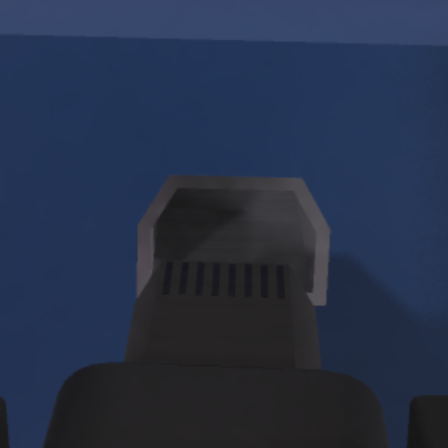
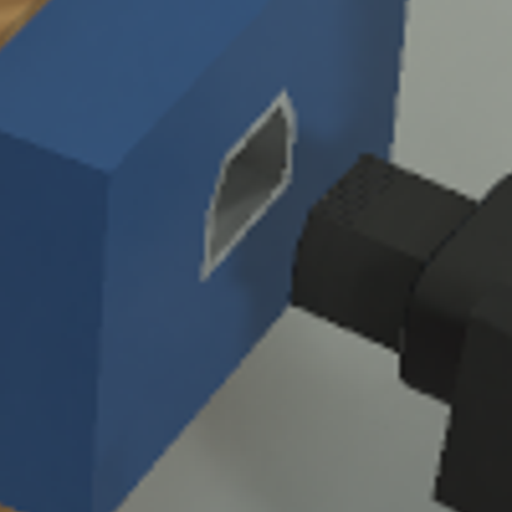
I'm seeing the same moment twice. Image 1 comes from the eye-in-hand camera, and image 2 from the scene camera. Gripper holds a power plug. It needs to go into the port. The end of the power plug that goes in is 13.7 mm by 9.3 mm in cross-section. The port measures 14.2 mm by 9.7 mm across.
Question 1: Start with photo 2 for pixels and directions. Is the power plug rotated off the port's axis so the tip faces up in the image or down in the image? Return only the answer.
Up
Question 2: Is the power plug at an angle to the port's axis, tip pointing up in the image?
Yes
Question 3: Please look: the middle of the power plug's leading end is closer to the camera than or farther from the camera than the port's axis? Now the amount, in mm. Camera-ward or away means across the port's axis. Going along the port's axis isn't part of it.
Closer, 0.4 mm
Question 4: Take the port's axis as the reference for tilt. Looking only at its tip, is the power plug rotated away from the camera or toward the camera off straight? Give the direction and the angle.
Away from the camera, 2°
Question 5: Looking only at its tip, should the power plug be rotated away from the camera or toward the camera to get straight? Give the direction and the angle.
Toward the camera, 2°
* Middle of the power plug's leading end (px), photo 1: (224, 313)
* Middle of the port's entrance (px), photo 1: (233, 240)
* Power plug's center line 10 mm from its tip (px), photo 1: (219, 421)
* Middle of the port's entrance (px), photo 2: (250, 177)
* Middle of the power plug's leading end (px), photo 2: (331, 220)
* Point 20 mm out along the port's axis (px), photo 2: (455, 256)
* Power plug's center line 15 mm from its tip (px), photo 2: (482, 287)
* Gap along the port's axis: 8.5 mm
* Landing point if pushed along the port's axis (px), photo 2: (245, 187)
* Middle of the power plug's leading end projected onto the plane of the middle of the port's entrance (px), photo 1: (222, 245)
